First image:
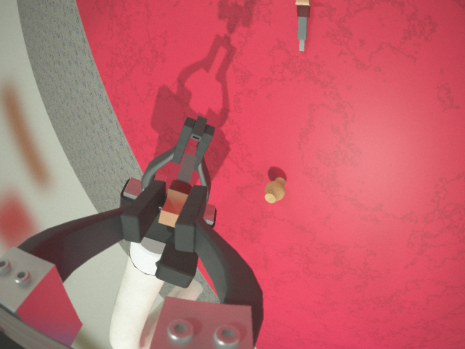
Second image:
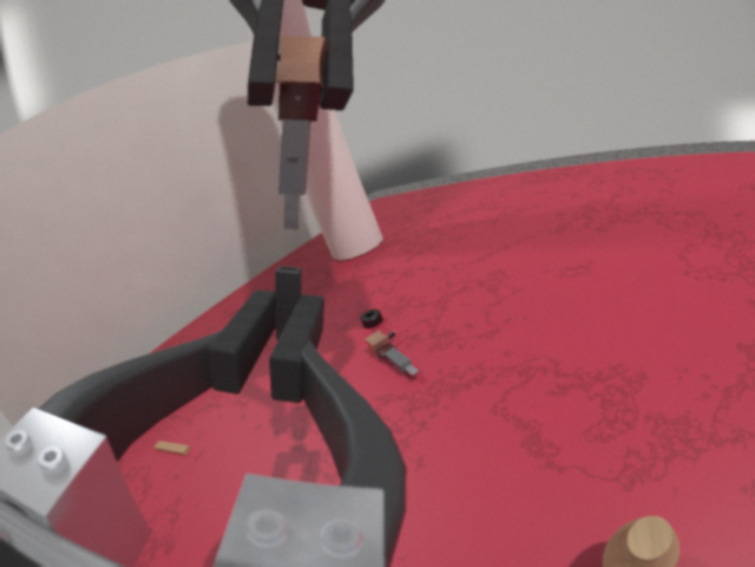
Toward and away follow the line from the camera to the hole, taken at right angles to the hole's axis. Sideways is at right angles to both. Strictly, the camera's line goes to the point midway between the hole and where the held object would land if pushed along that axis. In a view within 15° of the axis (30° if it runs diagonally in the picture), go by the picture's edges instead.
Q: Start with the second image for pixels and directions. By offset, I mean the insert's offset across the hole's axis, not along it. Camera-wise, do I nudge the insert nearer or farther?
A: nearer
